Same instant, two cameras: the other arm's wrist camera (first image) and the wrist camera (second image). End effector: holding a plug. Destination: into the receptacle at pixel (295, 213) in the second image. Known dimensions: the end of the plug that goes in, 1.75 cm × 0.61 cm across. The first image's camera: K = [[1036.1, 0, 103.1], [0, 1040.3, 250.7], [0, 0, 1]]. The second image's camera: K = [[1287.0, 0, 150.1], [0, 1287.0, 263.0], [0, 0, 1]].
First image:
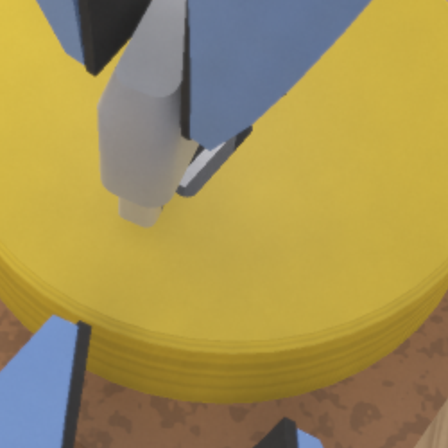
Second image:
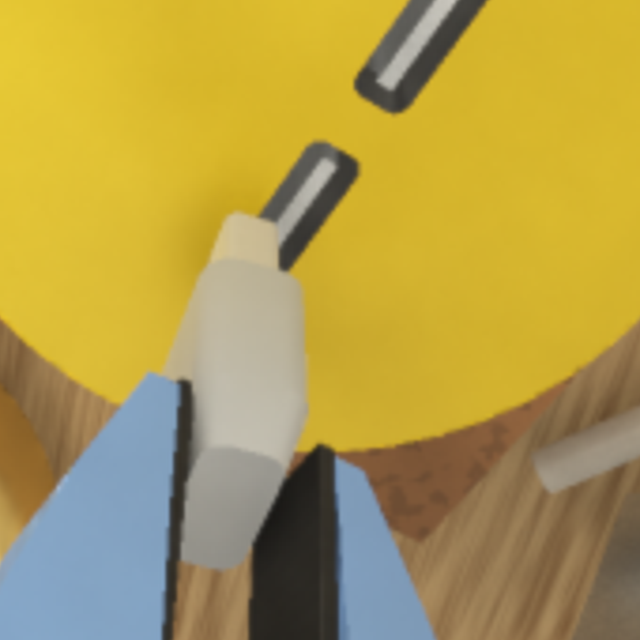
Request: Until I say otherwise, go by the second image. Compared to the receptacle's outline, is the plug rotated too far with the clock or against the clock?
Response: against
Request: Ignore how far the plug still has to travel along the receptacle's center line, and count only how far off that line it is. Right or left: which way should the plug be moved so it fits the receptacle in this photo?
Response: right
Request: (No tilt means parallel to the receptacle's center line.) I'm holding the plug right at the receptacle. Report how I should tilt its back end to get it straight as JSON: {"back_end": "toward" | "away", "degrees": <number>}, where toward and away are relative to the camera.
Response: {"back_end": "toward", "degrees": 7}
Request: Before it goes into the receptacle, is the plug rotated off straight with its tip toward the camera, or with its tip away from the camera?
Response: It's rotated with its tip toward the camera.
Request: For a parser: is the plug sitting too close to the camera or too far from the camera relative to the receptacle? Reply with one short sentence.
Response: It is too far from the camera.
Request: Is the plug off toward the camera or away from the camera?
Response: away from the camera
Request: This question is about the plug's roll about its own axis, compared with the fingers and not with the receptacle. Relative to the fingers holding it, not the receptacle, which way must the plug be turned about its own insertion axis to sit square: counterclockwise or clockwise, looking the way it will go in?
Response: Clockwise
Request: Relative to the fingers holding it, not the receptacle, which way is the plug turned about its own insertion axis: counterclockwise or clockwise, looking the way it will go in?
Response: Counterclockwise
